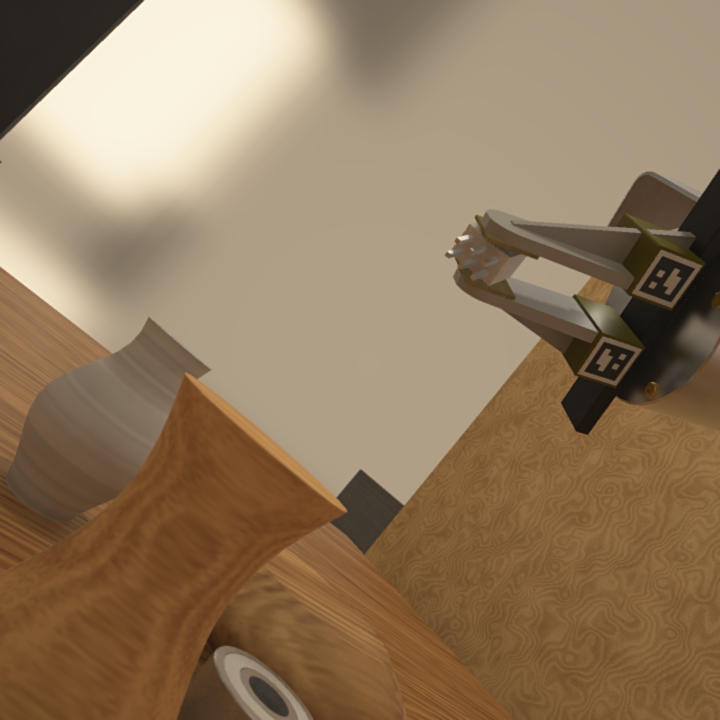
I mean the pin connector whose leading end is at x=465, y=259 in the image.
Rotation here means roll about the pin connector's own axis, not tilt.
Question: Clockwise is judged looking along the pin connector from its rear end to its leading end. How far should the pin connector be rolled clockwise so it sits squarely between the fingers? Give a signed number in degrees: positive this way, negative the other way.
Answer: +9
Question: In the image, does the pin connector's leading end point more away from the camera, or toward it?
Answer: toward
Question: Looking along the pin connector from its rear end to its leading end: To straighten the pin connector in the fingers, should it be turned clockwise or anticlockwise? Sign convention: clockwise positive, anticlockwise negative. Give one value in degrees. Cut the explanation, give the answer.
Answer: +9
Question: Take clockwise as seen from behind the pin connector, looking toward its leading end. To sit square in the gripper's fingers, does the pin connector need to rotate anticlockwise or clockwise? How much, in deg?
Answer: clockwise, 9°
